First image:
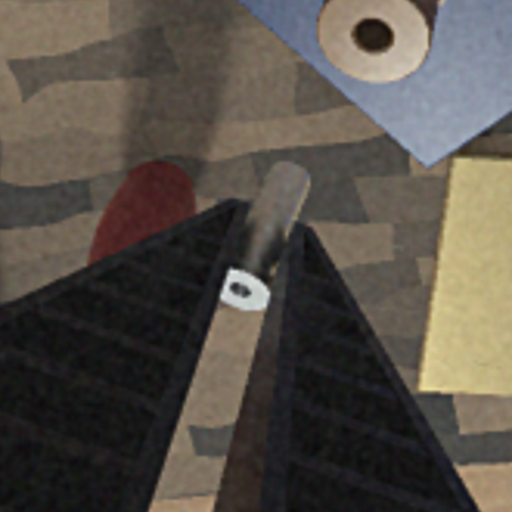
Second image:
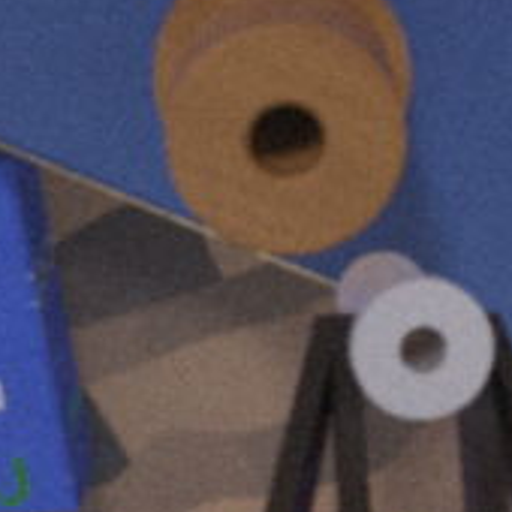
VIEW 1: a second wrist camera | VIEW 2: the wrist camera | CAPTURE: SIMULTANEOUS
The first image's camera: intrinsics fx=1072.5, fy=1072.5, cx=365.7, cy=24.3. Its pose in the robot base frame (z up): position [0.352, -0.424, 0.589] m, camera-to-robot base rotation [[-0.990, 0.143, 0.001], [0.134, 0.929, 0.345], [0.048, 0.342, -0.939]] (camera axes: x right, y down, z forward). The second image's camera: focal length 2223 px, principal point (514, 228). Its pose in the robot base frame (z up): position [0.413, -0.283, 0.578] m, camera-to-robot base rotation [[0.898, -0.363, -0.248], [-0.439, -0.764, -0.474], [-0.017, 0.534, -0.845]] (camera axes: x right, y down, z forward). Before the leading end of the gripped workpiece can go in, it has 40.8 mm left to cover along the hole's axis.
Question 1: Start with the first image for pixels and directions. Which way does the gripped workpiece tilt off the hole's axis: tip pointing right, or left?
Right
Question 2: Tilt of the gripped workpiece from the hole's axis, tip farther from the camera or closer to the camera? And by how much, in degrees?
Closer, 9.5°
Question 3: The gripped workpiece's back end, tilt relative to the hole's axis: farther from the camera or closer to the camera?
Farther
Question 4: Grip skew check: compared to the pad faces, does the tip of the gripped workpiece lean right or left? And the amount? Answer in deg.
Right, 3.6°
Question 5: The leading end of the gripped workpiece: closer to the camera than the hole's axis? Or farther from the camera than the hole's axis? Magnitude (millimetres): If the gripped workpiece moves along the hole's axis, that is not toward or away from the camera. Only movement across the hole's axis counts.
Closer, 0.4 mm
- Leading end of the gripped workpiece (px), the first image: (290, 176)
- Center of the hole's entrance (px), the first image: (372, 36)
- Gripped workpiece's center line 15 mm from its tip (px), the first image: (253, 260)
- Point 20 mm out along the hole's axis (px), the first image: (353, 103)
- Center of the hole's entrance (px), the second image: (287, 143)
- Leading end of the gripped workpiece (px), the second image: (382, 297)
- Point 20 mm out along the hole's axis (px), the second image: (291, 211)
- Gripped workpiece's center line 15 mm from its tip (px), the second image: (412, 335)
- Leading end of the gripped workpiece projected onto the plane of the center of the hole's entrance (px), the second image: (355, 141)
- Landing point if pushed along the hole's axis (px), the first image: (341, 24)
